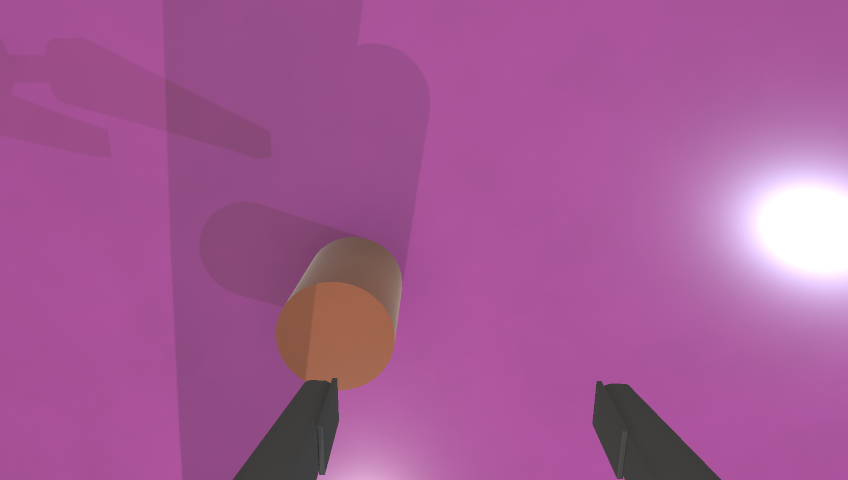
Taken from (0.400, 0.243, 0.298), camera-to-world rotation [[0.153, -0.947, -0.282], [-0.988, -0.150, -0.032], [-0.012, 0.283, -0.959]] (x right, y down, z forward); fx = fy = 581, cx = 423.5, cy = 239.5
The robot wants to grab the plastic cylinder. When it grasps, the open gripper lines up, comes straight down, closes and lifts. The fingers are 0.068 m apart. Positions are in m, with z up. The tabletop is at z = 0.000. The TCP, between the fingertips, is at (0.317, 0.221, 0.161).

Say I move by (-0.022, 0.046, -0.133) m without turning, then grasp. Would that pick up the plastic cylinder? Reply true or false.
true
